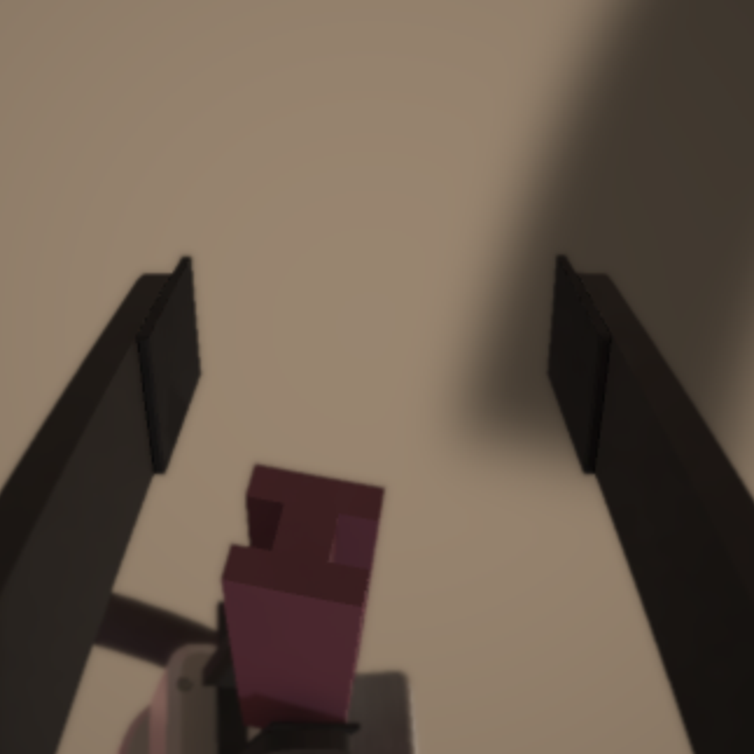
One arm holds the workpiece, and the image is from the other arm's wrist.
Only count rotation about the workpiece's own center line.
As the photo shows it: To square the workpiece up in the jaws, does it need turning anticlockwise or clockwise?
anticlockwise

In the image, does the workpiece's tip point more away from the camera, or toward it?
toward

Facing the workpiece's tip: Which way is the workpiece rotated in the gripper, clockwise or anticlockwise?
clockwise
